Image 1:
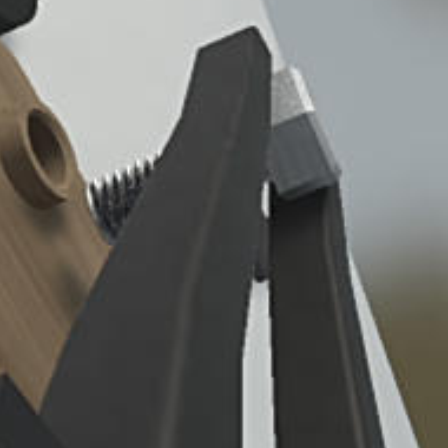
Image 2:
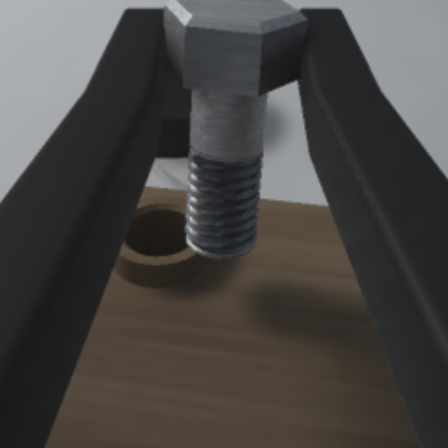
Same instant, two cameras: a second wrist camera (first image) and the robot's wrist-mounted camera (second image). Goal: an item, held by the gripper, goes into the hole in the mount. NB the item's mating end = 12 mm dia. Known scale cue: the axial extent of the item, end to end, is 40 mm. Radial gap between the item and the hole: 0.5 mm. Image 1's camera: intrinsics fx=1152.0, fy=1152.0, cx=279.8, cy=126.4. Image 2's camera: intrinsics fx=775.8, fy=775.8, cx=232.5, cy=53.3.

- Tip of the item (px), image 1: (98, 214)
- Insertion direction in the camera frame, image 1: [-0.90, 0.37, 0.21]
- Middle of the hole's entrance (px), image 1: (50, 148)
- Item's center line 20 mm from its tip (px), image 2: (227, 129)
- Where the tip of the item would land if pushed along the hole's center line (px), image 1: (75, 224)
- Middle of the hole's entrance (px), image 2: (160, 228)
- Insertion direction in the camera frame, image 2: [0.00, 0.89, 0.45]
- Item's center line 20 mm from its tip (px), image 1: (208, 168)
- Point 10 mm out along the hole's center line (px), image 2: (157, 182)
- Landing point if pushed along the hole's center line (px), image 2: (220, 262)
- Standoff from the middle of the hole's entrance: 4.6 mm
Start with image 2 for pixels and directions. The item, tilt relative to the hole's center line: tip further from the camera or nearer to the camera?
Nearer
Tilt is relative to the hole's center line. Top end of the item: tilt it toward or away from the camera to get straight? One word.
toward
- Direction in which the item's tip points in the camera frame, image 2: [-0.06, 0.94, 0.33]
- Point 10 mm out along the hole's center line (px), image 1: (101, 126)
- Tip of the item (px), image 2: (220, 240)
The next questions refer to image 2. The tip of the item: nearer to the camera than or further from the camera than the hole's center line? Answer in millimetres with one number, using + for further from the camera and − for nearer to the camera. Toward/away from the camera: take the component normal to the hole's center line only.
-9.4
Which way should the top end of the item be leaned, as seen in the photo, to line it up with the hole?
Left
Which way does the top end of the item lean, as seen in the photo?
Right
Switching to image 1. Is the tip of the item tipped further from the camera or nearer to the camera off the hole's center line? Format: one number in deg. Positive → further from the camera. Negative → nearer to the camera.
-8
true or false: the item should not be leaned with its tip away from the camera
false
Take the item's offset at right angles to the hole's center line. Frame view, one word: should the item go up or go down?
up
